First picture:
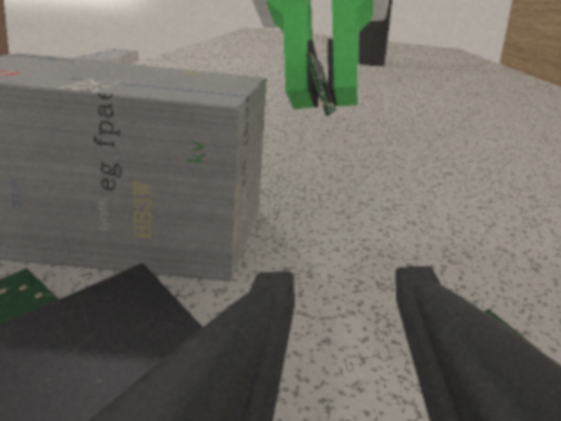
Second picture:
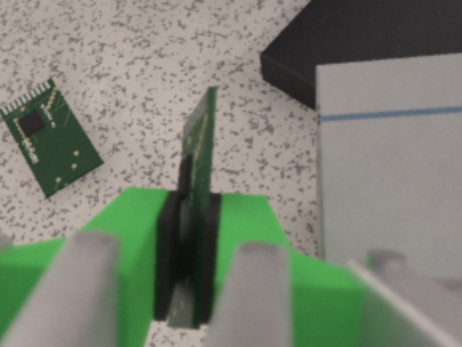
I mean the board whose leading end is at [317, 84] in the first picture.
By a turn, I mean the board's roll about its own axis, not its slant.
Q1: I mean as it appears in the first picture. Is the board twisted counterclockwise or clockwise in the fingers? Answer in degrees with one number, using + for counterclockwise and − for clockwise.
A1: 15
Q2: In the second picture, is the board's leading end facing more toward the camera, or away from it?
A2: Away
